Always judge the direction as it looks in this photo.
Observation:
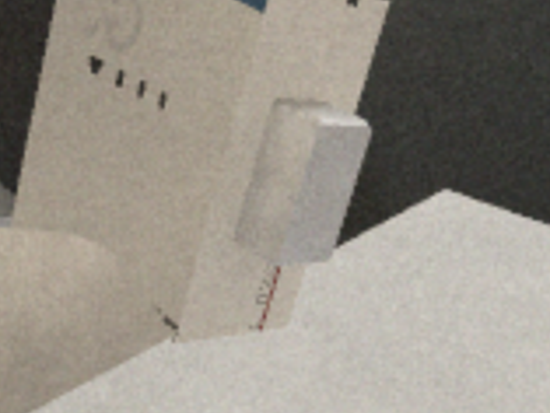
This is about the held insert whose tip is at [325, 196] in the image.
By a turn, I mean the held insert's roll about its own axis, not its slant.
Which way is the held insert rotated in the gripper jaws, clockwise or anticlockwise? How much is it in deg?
Clockwise, 9°

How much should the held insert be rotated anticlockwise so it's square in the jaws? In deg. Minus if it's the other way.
9
